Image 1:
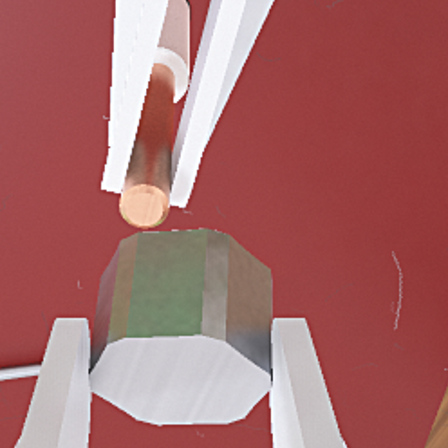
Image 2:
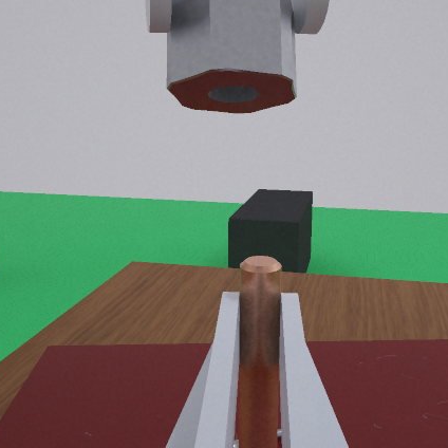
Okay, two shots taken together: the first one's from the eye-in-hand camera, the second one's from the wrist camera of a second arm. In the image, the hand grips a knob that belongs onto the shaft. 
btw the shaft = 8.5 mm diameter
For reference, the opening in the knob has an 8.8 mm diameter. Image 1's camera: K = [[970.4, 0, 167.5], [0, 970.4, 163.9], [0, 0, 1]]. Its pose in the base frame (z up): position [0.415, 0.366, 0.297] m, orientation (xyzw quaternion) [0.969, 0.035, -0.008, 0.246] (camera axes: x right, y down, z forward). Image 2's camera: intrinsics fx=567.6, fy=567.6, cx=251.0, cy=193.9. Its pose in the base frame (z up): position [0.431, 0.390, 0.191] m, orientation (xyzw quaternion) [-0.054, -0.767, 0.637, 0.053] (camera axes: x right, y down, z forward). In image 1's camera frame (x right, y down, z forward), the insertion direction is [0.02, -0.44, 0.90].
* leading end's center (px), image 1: (186, 278)
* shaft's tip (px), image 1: (144, 209)
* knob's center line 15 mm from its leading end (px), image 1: (178, 376)
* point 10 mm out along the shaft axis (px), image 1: (141, 239)
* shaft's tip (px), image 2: (260, 260)
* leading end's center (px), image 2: (233, 94)
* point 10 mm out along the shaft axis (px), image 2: (261, 213)
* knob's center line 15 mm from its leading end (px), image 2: (232, 13)
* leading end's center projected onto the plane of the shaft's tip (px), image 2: (232, 277)
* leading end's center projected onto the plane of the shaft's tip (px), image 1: (187, 166)
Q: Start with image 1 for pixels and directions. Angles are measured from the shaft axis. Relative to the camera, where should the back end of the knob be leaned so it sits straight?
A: Toward the camera
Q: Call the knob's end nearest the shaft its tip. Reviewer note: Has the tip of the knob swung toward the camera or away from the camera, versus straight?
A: The tip has swung 22° toward the camera.
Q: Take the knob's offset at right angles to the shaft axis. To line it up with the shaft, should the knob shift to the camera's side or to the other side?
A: the other side
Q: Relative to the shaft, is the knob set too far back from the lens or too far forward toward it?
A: Too far forward toward the lens, 9 mm.
